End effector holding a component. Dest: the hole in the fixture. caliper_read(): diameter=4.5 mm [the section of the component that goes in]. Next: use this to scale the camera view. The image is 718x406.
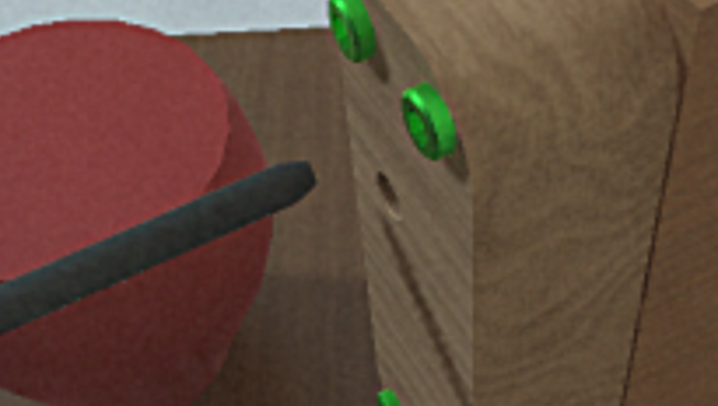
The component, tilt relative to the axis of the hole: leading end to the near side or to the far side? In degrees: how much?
0.0°
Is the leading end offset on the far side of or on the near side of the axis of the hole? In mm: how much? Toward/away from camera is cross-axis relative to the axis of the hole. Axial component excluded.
Far side, 5.6 mm
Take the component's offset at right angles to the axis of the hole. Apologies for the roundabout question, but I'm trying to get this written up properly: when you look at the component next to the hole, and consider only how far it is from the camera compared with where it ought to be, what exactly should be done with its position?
Move it closer to the camera
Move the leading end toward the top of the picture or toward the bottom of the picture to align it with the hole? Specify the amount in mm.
Down, 5.3 mm
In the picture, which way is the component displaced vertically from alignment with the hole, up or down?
Up
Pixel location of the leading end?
(311, 173)
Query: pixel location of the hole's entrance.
(388, 196)
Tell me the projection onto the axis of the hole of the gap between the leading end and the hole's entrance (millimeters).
5.0 mm
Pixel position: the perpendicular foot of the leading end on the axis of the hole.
(344, 216)
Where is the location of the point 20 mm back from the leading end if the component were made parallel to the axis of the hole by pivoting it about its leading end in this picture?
(130, 252)
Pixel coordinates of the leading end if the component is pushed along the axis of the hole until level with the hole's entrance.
(354, 154)
